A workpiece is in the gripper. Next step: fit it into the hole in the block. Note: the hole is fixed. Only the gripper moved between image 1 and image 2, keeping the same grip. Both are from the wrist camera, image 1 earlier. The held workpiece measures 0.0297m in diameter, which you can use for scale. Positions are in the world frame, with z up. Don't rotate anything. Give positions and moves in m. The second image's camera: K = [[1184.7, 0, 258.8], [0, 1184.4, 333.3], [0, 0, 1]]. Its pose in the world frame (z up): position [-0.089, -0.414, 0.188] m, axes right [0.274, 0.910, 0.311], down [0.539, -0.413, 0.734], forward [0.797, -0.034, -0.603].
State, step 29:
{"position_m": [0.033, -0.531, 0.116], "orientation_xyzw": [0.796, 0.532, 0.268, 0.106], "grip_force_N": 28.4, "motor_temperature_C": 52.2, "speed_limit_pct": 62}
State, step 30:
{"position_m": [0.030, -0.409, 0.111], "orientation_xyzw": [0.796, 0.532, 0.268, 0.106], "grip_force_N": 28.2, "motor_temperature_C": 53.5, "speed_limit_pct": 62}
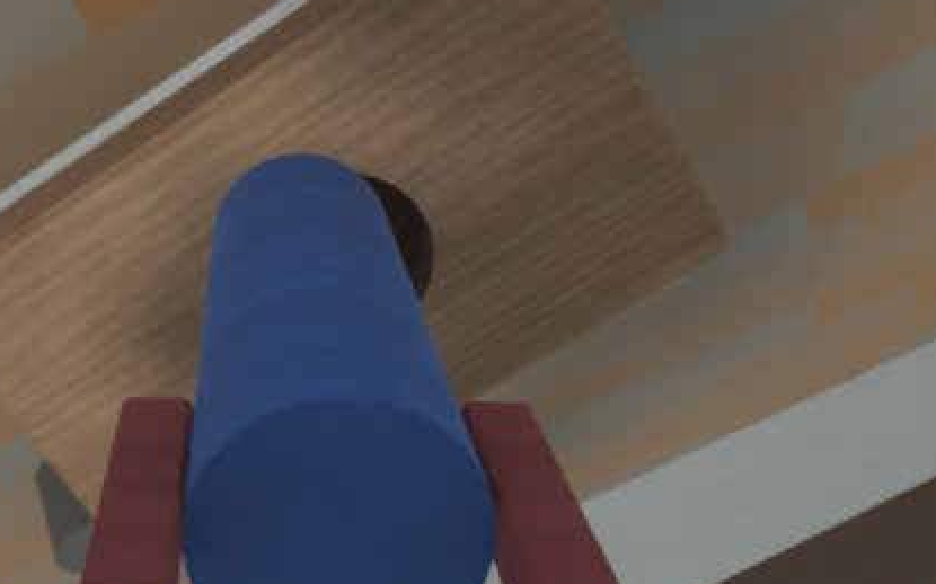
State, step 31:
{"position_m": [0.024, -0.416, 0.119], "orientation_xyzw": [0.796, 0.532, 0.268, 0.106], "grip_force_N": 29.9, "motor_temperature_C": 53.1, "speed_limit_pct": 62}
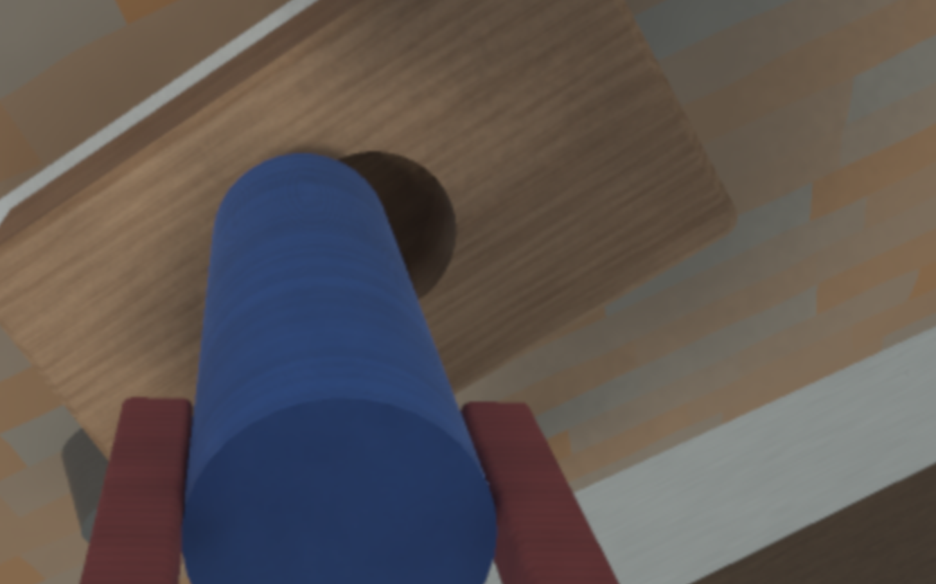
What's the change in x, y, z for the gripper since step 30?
[-0.006, -0.007, 0.008]

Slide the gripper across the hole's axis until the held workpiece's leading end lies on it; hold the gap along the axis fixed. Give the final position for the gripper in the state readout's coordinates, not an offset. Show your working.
Now at [0.024, -0.416, 0.119]
Move by [0.006, 0.011, 0.005]
x: 0.024 + 0.006 = 0.030
y: -0.416 + 0.011 = -0.405
z: 0.119 + 0.005 = 0.124
Final answer: [0.030, -0.405, 0.124]

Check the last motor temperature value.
53.1 C
